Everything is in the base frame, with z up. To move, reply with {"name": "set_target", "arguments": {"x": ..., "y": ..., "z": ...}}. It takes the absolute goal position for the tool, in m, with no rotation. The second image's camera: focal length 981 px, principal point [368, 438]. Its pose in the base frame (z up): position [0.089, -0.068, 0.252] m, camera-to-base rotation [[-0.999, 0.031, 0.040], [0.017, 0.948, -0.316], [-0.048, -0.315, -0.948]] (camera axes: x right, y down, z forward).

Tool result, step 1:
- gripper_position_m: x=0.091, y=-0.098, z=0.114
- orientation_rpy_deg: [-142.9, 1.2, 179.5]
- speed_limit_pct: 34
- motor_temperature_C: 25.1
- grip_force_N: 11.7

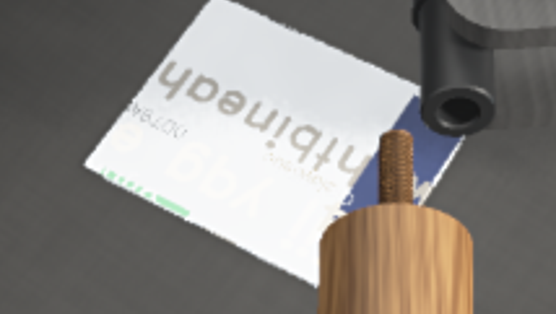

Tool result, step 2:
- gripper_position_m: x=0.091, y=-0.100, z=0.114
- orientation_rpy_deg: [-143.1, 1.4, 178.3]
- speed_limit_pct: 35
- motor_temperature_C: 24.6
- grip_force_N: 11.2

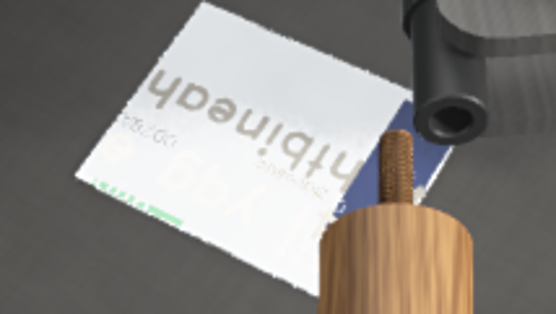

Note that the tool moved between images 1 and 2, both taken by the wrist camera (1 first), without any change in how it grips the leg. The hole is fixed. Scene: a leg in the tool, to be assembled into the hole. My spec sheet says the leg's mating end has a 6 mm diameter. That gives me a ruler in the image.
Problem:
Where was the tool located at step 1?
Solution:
x=0.091, y=-0.098, z=0.114

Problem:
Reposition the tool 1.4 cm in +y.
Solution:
{"name": "set_target", "arguments": {"x": 0.091, "y": -0.086, "z": 0.114}}
